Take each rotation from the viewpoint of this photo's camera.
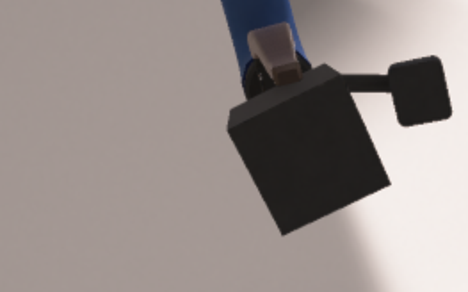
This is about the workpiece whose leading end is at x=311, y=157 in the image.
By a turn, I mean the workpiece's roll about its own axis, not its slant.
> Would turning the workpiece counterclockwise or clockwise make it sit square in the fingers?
Clockwise
